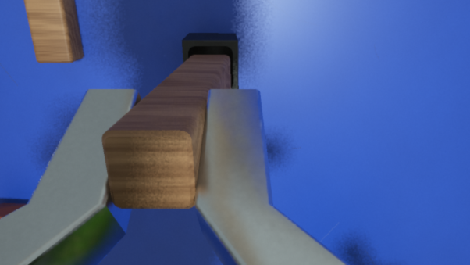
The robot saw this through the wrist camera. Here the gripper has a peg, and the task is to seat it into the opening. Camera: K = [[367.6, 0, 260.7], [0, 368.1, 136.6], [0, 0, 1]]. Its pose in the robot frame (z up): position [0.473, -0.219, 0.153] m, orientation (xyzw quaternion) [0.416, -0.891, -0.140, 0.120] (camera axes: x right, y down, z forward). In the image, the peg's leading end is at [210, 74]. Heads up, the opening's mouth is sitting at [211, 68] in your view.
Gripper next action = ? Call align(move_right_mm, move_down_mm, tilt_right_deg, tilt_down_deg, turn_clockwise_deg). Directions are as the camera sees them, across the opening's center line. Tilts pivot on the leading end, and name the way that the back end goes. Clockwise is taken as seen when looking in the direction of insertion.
align(0.0, -1.2, 6, -1, 1)

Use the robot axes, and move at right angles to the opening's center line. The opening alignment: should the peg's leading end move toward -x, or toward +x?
+x

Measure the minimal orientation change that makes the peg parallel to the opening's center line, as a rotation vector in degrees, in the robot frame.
[5, -3, 0]

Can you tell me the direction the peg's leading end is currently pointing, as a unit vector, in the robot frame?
[-0.05, -0.08, -1.00]

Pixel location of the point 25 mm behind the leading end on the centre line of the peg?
[198, 94]

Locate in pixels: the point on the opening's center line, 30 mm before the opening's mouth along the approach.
[207, 88]

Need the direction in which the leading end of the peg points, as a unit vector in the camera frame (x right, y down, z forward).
[0.00, -0.36, 0.93]

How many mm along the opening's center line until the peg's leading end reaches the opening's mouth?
Can't tell exactly when looking along the axis: probably 0 to 10 mm. A look from the side would settle it.

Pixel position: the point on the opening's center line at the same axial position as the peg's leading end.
[210, 70]

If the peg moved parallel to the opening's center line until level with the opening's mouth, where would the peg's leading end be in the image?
[211, 72]

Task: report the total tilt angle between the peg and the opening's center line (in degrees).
6°
